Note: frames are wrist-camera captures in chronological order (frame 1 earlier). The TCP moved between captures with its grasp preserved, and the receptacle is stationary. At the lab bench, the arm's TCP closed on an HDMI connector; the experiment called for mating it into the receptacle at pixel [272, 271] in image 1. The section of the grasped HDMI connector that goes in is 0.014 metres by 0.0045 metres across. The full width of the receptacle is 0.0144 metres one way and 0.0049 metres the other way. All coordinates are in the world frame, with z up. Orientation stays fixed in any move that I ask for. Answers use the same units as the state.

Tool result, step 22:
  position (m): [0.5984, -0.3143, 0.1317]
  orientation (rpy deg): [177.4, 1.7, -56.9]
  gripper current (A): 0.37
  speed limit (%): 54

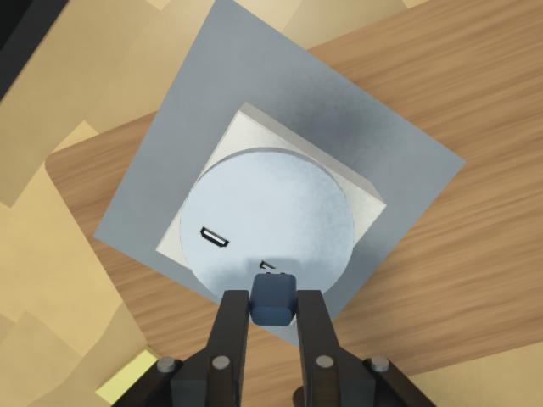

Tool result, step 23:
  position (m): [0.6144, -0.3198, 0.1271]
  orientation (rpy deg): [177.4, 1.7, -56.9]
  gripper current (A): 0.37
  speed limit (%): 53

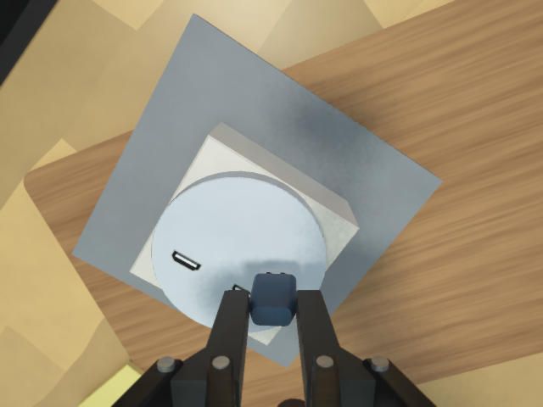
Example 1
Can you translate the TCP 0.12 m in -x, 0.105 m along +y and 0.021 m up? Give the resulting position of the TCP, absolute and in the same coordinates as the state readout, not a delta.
[0.4944, -0.2148, 0.1481]
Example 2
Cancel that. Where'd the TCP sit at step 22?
[0.5984, -0.3143, 0.1317]
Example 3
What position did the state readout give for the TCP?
[0.6144, -0.3198, 0.1271]
